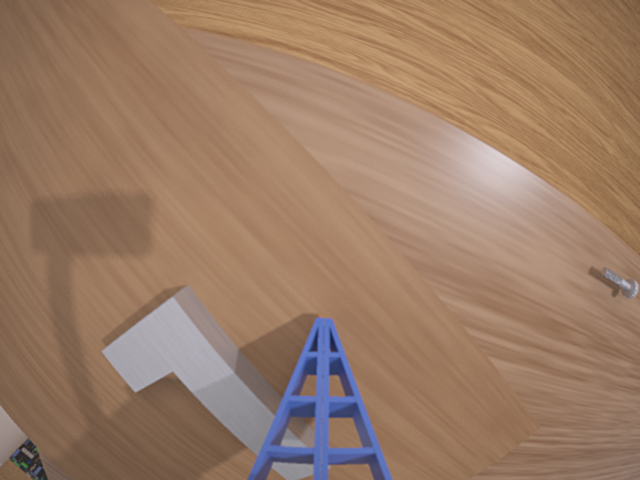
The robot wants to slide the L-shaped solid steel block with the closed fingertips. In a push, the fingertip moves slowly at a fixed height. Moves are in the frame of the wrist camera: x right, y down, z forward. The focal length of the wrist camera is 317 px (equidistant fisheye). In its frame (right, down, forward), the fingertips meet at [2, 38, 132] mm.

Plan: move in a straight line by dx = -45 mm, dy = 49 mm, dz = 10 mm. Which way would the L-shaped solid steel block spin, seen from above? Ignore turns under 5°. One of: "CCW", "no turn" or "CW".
CW

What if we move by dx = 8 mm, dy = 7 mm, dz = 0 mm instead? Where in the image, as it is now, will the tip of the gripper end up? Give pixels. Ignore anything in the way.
[343, 343]

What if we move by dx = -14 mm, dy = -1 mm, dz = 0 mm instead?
[291, 325]

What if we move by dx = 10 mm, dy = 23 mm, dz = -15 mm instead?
[349, 392]
